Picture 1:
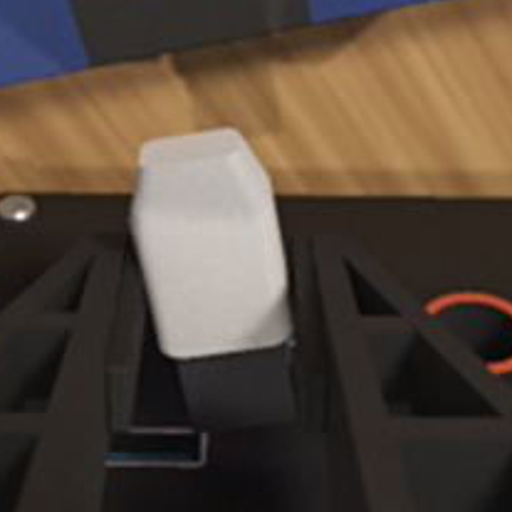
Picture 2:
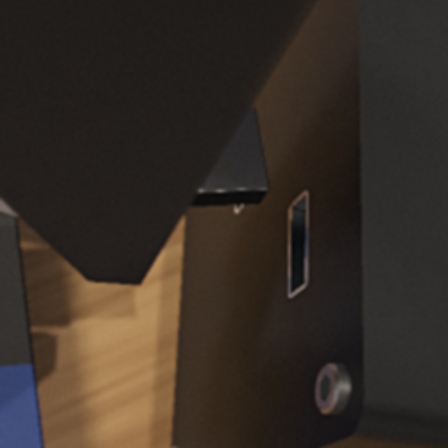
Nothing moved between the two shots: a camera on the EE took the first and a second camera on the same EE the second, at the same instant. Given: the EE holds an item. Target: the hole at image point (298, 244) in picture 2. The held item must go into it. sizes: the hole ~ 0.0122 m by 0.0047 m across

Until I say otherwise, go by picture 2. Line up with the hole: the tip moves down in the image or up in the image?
Down
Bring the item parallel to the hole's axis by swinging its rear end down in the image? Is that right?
No
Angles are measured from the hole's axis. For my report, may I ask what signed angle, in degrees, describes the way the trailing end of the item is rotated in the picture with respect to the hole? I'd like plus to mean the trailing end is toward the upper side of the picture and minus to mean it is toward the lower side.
-13°
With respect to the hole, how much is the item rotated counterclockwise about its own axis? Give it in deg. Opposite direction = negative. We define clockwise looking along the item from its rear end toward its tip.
0
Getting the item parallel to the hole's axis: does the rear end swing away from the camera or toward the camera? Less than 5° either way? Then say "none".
none
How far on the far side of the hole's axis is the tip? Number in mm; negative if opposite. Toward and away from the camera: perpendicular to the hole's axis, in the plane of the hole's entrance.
4.6
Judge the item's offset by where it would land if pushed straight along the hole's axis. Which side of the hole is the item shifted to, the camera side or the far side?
The far side, 4.6 mm.
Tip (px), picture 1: (246, 416)
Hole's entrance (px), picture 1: (149, 447)
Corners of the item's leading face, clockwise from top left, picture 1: (194, 410), (298, 396), (299, 422), (193, 435)
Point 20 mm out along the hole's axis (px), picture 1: (144, 318)
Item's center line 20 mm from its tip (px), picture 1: (214, 268)
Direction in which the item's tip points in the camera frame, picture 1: [0.18, 0.85, 0.49]
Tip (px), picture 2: (258, 155)
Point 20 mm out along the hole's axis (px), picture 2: (146, 216)
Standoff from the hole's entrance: 6.0 mm
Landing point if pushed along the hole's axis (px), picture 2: (301, 163)
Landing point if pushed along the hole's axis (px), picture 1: (245, 452)
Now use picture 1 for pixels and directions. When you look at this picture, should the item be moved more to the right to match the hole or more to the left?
left
